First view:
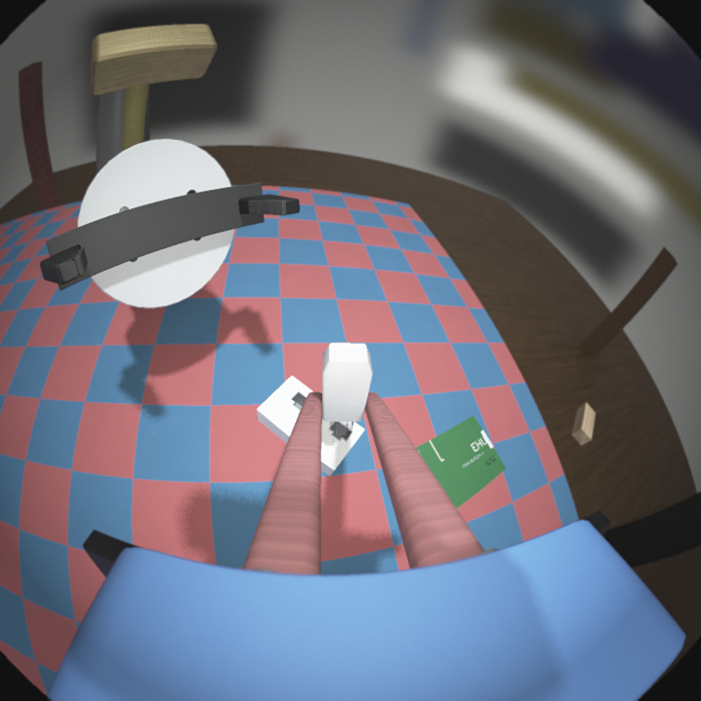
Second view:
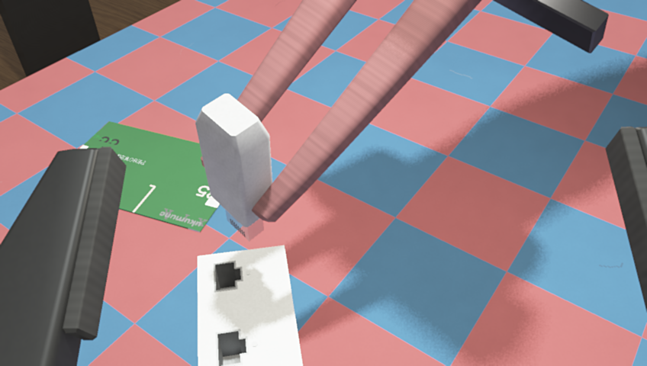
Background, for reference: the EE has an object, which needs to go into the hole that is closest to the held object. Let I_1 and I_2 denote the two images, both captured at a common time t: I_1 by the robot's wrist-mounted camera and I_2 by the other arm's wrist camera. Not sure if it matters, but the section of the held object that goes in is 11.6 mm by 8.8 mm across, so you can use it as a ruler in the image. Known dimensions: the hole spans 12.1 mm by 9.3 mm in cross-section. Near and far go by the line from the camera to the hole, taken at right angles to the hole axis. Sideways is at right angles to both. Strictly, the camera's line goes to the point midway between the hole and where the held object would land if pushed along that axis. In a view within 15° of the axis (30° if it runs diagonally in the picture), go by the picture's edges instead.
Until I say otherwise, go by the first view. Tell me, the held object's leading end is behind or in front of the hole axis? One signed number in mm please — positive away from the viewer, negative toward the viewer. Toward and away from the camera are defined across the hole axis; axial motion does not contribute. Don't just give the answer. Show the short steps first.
The first view: lower end at (340, 425), hole at (341, 430)
The second view: lower end at (245, 225), hole at (225, 276)
Let g be the gap along the axis, d the offset away from the first view's camera, and s the offset to the right in the first view
s ≈ -1.5 mm
In the first view it looks 1.9 mm out along the axis: 0.42 g + 0.91 d + 0.01 s = 1.9
In the second view it looks 15.2 mm out along the axis: 0.62 g - 0.03 d + 0.78 s = 15.2
Solving: g = 25.9 mm, d = -9.9 mm
Final answer: -9.9
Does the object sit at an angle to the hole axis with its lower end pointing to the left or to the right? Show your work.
Lower end at (340, 425)
50 mm back along its center line: (347, 361)
If it were straight, that would be at (368, 373)
The difference has a component of 24.8 px to the left
At about 2.68 px/mm, that's 24.8 / 2.68 = 9.3 mm
Its upper end leans asin(9.3 / 50) = 11° that way, so its lower end points to the right
Final answer: Right
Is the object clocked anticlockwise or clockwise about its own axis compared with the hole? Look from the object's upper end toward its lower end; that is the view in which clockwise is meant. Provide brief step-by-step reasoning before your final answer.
Across its lower end, its midline runs from (329, 425) to (351, 425)
Matched to the hole, that would run from (331, 420) to (350, 431)
So it's rolled about 36° anticlockwise
Final answer: Anticlockwise
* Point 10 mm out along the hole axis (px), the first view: (344, 424)
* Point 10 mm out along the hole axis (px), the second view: (221, 258)
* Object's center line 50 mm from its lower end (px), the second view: (231, 127)
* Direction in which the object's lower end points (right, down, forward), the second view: [-0.04, 0.59, 0.80]
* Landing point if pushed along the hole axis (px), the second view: (252, 272)
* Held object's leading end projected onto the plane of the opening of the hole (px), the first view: (331, 442)
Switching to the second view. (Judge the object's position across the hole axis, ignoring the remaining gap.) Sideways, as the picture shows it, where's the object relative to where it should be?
Too far right
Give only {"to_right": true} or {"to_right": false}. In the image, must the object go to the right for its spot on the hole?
{"to_right": false}
